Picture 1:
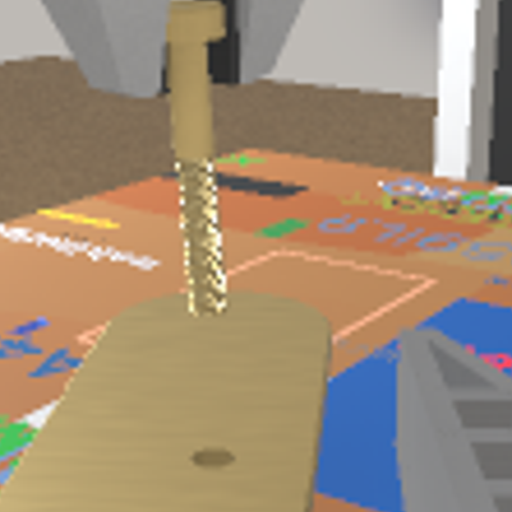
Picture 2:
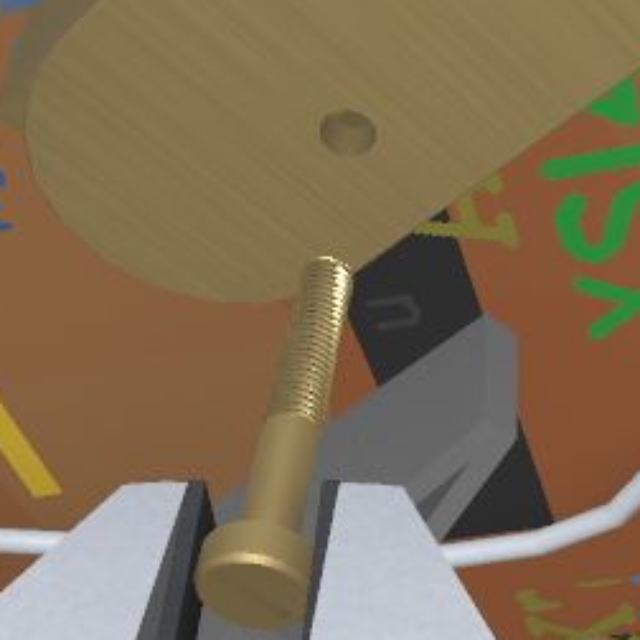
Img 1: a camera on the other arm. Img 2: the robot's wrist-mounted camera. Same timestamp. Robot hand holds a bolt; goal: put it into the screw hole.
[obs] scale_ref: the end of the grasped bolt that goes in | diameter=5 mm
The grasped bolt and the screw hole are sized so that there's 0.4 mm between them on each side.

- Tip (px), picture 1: [208, 309]
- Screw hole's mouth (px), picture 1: [213, 458]
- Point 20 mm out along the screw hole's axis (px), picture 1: [209, 316]
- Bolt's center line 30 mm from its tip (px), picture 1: [187, 69]
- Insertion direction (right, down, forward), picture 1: [-0.01, 0.92, 0.38]
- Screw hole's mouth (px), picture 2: [347, 133]
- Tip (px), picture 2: [328, 275]
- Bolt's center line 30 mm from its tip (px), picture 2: [270, 524]
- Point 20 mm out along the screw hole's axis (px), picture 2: [330, 268]
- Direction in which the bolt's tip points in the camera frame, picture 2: [0.08, -0.75, 0.66]
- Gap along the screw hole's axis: 20.9 mm
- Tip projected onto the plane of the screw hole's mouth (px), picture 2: [347, 133]
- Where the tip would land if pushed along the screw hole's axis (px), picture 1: [212, 458]

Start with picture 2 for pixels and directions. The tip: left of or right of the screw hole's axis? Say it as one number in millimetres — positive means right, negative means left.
-0.1

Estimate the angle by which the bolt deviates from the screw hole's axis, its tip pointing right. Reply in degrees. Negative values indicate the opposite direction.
4

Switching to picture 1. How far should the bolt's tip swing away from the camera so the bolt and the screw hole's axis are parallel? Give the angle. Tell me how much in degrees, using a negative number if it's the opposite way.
-1
